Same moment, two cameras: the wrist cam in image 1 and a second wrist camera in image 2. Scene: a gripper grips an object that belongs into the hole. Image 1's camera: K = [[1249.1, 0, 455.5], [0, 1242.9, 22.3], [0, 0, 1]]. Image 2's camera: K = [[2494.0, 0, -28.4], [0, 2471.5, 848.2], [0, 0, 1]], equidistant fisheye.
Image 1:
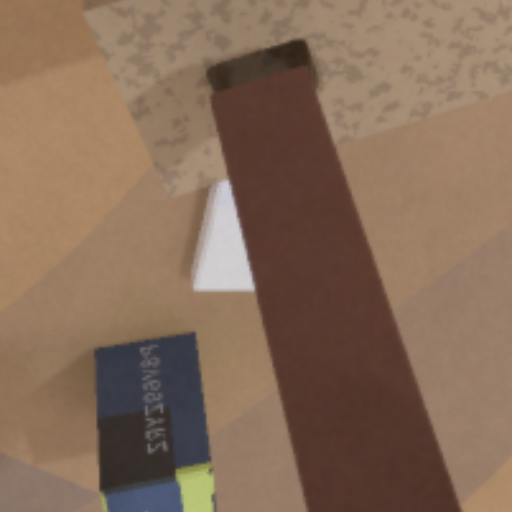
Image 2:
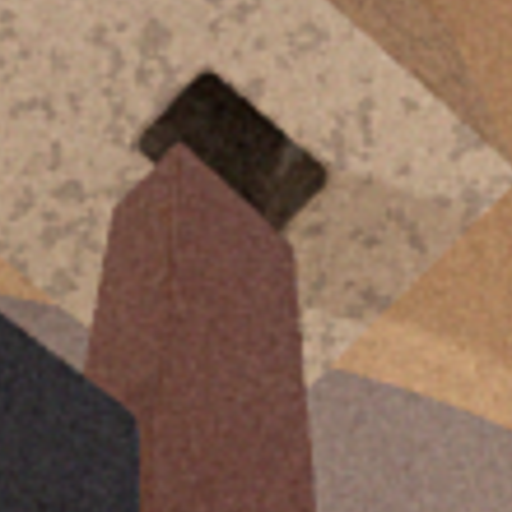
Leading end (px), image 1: (265, 102)
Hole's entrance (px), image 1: (264, 80)
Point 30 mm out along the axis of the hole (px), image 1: (312, 292)
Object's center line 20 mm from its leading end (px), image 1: (307, 245)
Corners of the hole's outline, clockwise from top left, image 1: (203, 70), (305, 39), (322, 90), (224, 120)
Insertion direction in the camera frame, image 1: [-0.25, -0.57, 0.78]
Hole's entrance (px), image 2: (233, 162)
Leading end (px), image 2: (203, 230)
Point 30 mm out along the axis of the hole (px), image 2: (247, 315)
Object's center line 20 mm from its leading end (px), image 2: (199, 326)
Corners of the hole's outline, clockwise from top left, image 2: (206, 66), (335, 177), (259, 256), (130, 147)
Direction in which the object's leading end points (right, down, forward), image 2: [0.10, -0.49, 0.87]
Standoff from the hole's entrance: 7.3 mm
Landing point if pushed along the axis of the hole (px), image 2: (201, 197)
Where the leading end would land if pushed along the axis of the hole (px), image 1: (255, 59)
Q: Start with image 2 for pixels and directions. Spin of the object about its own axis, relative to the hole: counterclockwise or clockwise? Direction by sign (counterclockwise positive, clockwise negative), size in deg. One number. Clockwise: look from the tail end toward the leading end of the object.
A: -2
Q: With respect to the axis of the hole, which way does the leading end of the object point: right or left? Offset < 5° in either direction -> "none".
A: none
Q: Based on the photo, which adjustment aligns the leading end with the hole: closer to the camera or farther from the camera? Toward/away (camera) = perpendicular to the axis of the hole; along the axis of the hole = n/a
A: Closer
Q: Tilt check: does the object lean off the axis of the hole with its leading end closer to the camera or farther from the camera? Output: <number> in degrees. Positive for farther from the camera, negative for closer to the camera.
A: 2
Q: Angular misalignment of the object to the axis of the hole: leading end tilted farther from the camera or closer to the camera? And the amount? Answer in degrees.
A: 2° farther
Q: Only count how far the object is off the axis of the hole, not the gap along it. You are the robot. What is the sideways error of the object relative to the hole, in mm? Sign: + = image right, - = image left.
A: -2.1 mm
